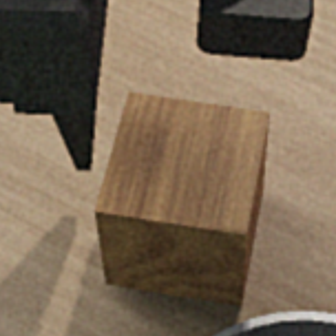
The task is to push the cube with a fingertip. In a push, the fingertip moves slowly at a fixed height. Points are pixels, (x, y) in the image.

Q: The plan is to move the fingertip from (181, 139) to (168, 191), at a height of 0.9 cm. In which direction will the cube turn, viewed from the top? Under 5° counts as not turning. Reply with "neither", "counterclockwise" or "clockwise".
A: counterclockwise
